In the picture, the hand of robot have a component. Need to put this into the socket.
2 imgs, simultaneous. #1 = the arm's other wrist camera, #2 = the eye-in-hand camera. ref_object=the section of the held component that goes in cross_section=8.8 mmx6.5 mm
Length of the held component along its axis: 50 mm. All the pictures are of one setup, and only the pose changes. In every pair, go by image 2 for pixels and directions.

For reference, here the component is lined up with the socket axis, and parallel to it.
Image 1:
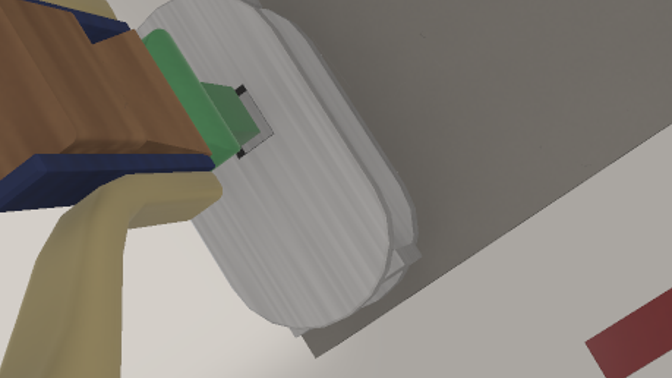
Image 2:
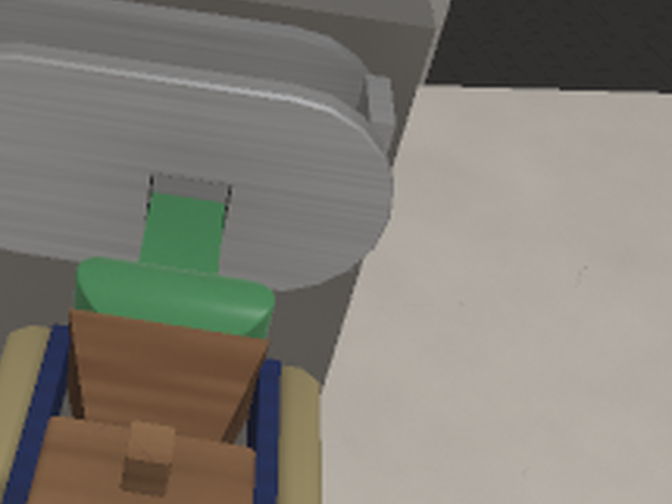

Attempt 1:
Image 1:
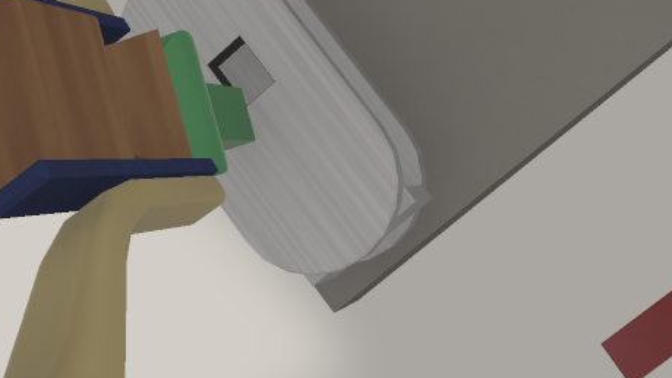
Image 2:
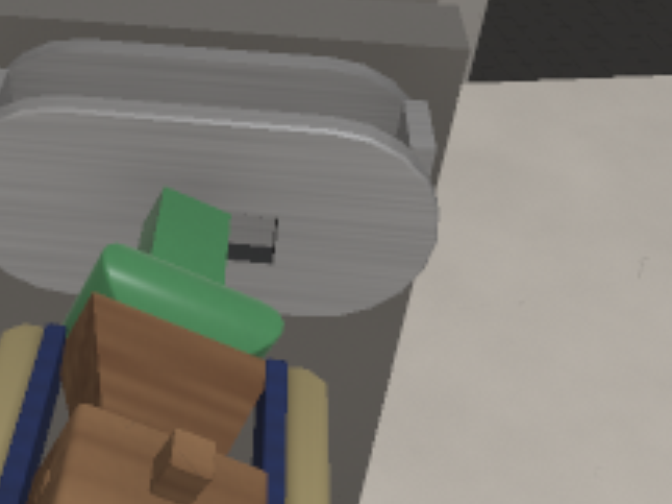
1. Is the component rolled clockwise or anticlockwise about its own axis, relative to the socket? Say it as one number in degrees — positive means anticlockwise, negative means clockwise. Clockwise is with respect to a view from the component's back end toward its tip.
-23
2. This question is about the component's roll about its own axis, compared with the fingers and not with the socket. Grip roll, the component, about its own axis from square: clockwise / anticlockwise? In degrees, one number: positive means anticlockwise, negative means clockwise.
-18
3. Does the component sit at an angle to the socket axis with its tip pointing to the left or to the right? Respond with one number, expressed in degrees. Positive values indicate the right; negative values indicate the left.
0
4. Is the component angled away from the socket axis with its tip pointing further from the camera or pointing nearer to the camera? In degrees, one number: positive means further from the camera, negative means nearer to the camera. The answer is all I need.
0
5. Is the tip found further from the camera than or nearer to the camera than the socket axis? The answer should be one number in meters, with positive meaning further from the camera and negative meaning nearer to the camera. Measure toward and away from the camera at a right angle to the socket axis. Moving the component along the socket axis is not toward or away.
-0.0047
